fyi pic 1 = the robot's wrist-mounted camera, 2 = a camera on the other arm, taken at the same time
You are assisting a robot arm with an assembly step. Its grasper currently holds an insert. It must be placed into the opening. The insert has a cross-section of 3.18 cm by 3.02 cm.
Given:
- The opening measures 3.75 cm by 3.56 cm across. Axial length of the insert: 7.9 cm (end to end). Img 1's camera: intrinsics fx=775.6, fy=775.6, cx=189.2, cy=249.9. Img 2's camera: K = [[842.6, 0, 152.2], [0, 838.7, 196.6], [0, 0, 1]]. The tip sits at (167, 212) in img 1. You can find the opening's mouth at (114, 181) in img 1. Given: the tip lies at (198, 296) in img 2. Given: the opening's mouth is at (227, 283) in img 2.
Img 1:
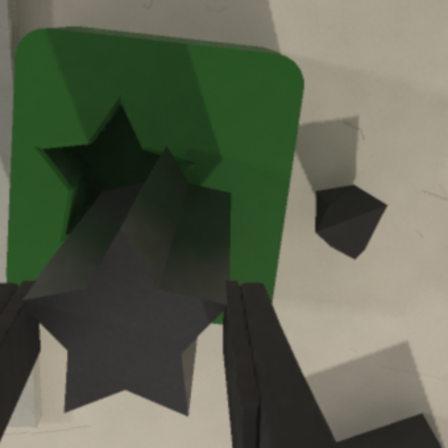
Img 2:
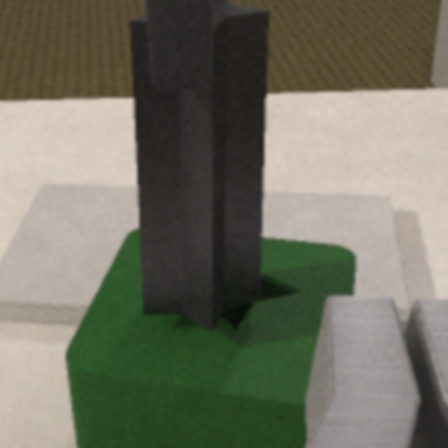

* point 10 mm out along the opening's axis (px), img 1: (109, 189)
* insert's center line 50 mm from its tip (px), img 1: (144, 275)
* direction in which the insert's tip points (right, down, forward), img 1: [0.05, -0.28, 0.96]
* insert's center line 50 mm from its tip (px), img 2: (196, 127)
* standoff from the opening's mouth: 0.49 cm
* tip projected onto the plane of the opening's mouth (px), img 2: (198, 311)
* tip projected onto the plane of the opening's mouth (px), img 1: (167, 207)

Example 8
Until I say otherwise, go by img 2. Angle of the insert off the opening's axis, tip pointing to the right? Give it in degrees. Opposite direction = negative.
0

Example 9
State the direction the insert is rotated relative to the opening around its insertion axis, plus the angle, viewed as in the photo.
counterclockwise, 6°

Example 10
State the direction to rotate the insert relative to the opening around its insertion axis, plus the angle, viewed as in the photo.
clockwise, 6°

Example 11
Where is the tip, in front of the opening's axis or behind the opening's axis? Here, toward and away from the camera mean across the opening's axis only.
in front

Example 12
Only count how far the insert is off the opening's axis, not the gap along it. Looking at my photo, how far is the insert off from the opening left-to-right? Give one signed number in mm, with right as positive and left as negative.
-8.0 mm

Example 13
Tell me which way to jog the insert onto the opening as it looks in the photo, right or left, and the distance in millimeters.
Right, 8.0 millimeters

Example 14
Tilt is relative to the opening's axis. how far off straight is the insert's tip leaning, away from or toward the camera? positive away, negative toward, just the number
-2°

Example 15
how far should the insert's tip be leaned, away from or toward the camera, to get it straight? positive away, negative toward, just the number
+2°

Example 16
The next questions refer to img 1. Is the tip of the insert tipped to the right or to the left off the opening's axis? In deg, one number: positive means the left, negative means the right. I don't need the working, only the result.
-3

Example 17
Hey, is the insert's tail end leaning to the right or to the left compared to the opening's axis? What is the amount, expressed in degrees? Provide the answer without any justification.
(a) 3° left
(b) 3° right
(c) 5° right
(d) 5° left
a

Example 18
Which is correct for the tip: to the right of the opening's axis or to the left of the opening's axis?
right

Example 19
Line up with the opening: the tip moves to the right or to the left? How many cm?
left, 1.35 cm
